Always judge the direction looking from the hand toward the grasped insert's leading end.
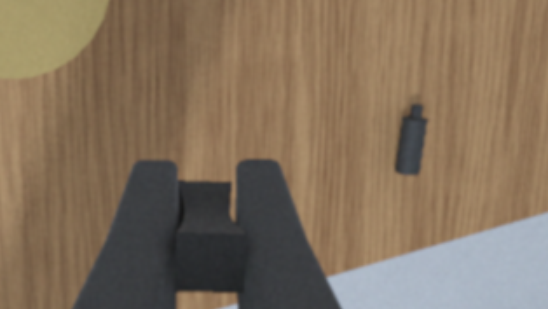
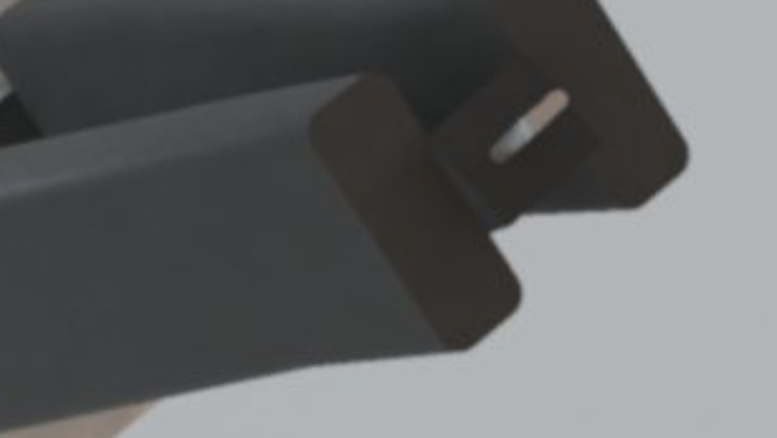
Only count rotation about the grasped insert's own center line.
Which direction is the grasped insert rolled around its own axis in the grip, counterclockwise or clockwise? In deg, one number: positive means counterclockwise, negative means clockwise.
-2.8
